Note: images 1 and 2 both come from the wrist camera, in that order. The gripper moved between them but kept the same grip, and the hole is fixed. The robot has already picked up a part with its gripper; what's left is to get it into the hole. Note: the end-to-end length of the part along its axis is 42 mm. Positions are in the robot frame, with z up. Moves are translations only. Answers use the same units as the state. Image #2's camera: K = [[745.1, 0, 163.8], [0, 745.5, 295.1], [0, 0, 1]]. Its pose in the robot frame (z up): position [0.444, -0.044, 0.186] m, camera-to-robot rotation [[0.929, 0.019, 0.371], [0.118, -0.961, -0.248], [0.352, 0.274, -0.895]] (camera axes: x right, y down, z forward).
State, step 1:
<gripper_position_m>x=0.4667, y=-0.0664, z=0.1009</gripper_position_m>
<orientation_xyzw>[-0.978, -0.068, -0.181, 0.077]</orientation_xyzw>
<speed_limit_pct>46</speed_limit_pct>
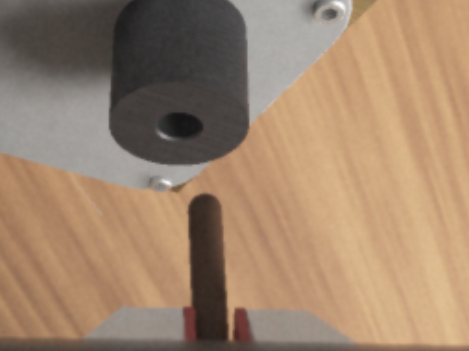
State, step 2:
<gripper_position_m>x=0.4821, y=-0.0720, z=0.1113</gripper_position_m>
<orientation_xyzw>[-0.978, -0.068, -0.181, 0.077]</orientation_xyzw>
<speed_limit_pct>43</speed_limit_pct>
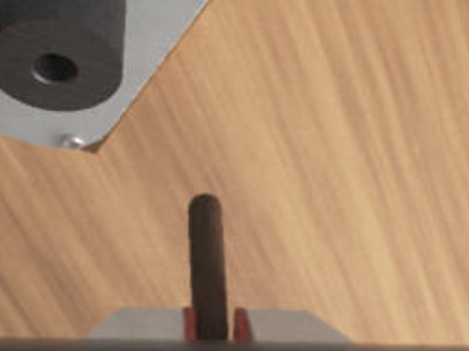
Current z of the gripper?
0.1113
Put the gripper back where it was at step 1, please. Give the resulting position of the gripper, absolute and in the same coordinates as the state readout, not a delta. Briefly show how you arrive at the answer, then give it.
Now at x=0.4821, y=-0.0720, z=0.1113
Move by x=-0.0154, y=0.0056, z=-0.0104
x: 0.4821 - 0.0154 = 0.4667
y: -0.0720 + 0.0056 = -0.0664
z: 0.1113 - 0.0104 = 0.1009
Final answer: x=0.4667, y=-0.0664, z=0.1009
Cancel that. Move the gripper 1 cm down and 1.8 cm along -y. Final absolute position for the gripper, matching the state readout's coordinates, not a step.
x=0.4821, y=-0.0900, z=0.1013
